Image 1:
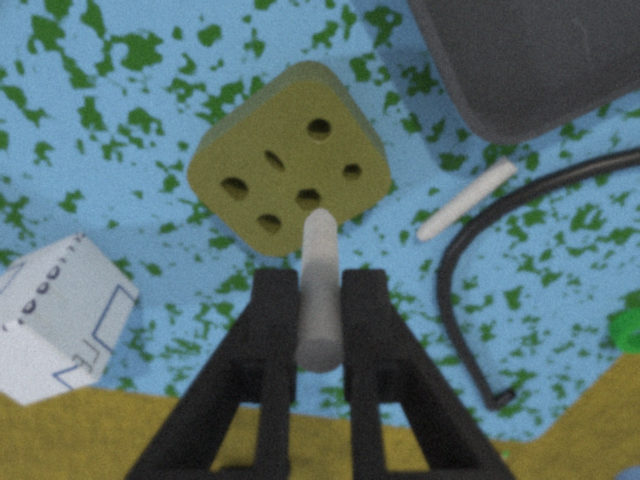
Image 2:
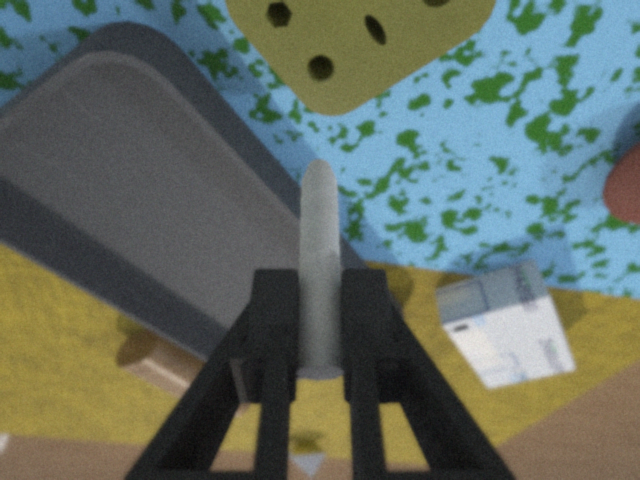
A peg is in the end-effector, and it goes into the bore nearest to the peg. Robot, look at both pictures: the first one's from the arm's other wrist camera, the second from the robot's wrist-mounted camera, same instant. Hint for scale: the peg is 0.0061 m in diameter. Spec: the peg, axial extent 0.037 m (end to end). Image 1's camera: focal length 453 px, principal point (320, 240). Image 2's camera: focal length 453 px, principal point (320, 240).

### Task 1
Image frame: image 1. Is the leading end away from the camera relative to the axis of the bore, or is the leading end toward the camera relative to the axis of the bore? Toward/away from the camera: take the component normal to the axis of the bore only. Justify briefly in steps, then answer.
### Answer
Image 1: leading end at (320, 217), bore at (319, 130)
Image 2: leading end at (319, 166), bore at (320, 68)
Let g be the gap along the axis, d the offset away from image 1's camera, and s the offset to the right in image 1
s ≈ 0.5 mm
In image 1 it looks 16.4 mm out along the axis: 0.41 g + 0.91 d = 16.4
In image 2 it looks 16.2 mm out along the axis: 0.46 g - 0.89 d - 0.02 s = 16.2
Solving: g = 37.5 mm, d = 1.1 mm
Answer: away
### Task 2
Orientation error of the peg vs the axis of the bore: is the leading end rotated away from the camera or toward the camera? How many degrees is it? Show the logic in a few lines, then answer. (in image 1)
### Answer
If it were straight, the peg would be seen about 35° from end-on
It's seen about 28° from end-on
Its tail end leans 35 - 28 = 7° toward the camera, so its leading end points away from the camera
Answer: 7° away
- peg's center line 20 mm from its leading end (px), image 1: (320, 277)
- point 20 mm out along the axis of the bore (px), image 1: (318, 168)
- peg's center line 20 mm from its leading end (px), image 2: (319, 263)
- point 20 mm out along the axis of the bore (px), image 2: (321, 117)
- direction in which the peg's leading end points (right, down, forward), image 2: [0.00, -0.82, 0.57]
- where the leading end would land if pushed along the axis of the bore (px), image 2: (318, 63)
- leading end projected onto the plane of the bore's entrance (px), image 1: (321, 135)
